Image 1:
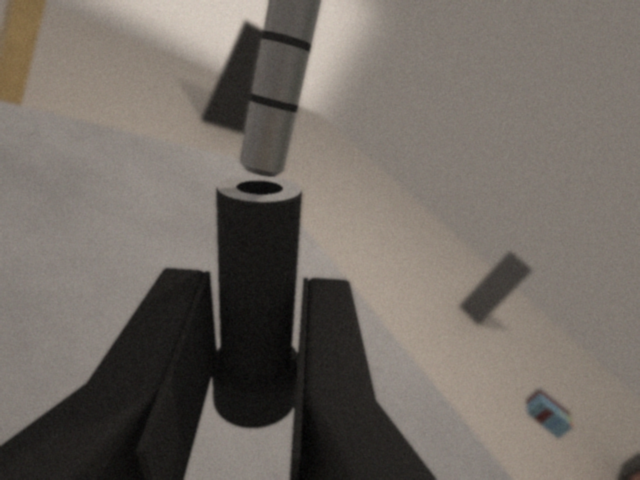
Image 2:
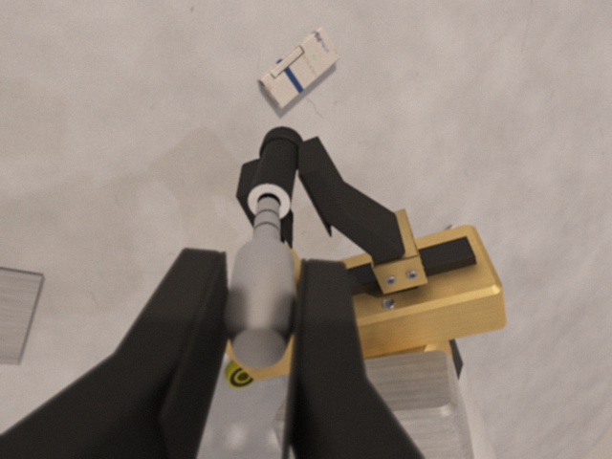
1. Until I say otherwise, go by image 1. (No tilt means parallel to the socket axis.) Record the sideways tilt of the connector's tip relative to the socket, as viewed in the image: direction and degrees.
Left, 10°
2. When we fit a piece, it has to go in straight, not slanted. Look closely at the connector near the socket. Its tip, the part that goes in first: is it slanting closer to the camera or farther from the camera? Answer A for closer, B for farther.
A
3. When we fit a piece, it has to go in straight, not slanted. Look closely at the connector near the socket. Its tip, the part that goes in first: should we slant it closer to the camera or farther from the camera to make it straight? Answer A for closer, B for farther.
B
